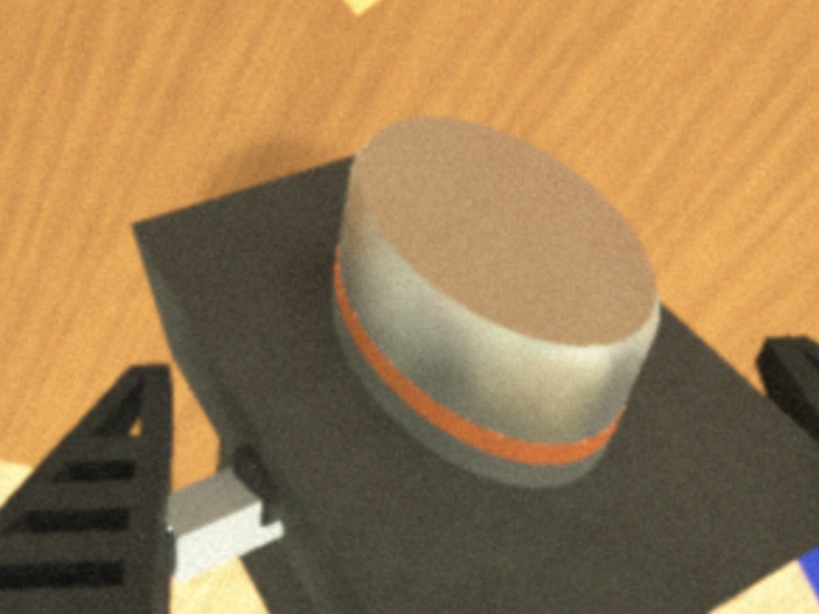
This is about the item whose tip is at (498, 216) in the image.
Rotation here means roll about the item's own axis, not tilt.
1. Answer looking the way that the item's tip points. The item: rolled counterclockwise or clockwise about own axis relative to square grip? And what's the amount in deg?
27° clockwise
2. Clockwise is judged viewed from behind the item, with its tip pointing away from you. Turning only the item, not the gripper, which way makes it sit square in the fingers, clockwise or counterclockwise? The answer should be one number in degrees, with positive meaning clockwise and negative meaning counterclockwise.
-27
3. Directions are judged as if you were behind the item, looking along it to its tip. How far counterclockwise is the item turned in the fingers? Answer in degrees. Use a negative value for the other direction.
-27
